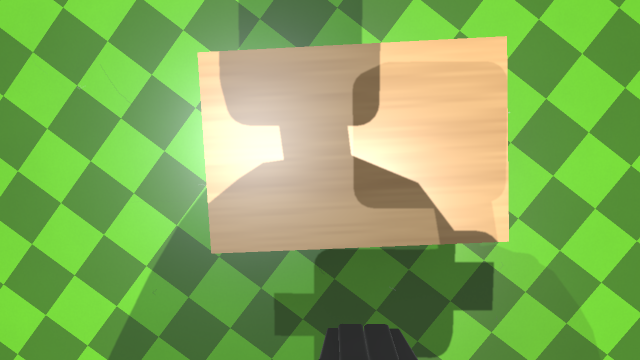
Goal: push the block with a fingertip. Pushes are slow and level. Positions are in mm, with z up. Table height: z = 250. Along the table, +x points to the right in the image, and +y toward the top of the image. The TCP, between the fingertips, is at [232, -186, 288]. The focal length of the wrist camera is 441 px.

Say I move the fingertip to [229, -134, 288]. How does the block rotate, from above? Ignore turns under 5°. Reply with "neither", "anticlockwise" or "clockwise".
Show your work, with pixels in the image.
The push goes from [363, 354] to [355, 180].
In the image, it goes mostly up.
The center of mass is at [350, 146].
The push's line passes through the center of mass.
Pushing up, through the center of mass, slides it with almost no turn.
Answer: neither
